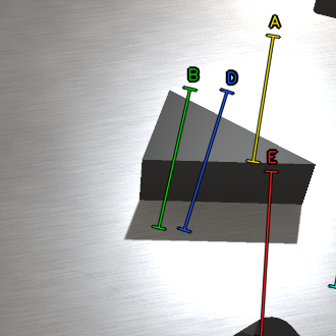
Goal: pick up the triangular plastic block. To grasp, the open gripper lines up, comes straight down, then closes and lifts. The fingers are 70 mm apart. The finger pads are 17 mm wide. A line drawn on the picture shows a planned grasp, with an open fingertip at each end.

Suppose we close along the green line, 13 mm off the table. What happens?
It's held firmly, and lifts cleanly.
